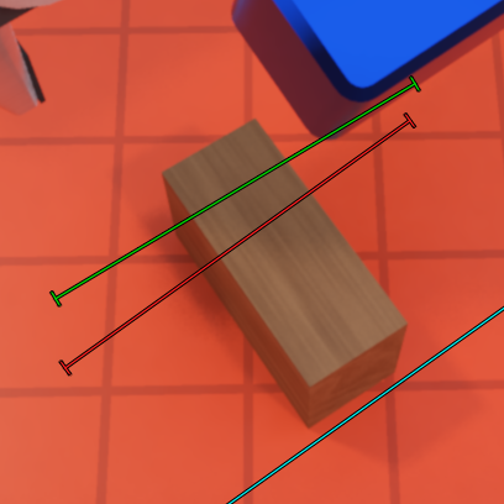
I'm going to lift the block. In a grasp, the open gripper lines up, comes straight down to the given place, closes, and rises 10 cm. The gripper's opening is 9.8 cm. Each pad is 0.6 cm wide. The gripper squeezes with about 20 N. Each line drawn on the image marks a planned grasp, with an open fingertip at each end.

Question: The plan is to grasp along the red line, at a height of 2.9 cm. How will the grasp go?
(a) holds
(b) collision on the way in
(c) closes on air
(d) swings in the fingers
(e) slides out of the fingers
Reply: a
